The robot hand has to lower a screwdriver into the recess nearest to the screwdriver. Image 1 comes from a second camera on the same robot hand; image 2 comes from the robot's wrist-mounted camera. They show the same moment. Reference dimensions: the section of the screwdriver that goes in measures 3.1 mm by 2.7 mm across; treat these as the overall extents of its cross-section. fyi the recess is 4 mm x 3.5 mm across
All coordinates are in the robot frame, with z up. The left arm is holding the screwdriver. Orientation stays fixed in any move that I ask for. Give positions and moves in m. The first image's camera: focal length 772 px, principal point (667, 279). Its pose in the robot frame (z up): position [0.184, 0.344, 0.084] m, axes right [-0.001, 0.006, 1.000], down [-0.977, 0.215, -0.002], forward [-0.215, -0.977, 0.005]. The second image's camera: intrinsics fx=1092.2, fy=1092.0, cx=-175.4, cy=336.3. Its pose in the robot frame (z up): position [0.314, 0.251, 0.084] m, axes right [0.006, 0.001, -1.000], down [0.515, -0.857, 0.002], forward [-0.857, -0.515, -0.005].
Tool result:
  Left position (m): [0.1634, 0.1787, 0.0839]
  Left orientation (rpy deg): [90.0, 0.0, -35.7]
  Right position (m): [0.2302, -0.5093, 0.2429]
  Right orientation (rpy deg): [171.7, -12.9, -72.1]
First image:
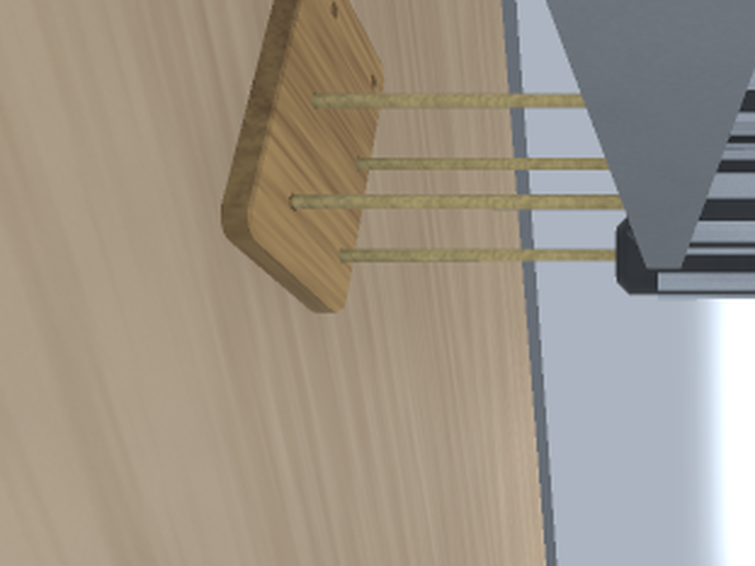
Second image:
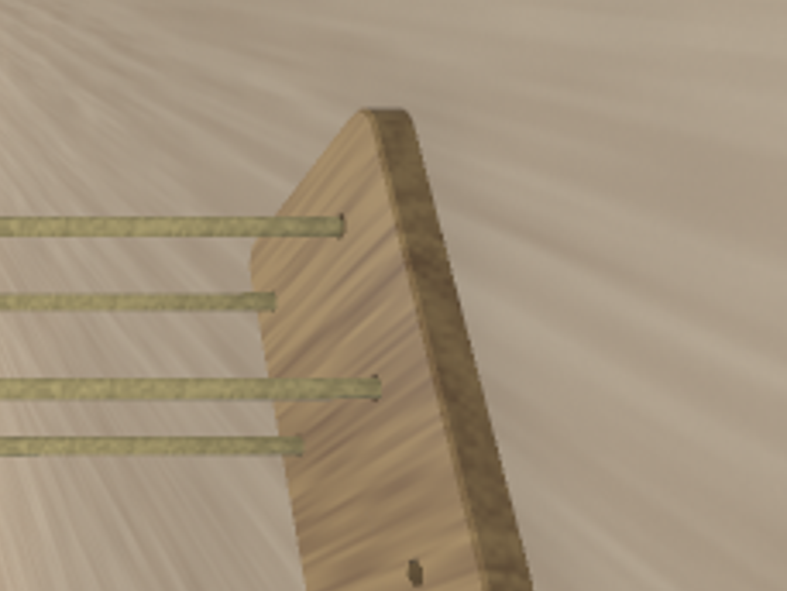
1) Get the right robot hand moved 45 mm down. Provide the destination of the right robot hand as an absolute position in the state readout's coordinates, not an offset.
[0.2302, -0.5093, 0.1979]
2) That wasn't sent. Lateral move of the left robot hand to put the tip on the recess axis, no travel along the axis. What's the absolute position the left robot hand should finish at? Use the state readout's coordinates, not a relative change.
[0.1634, 0.1787, 0.0839]
